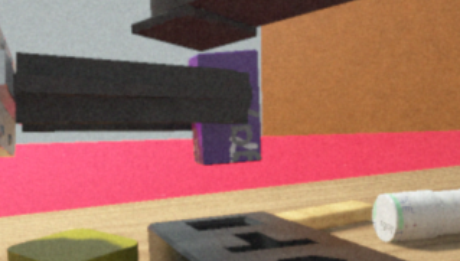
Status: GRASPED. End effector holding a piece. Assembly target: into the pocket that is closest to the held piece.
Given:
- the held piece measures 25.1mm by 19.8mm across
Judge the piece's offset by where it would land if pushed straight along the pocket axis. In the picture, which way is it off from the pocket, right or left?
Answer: right

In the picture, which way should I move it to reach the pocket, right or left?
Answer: left
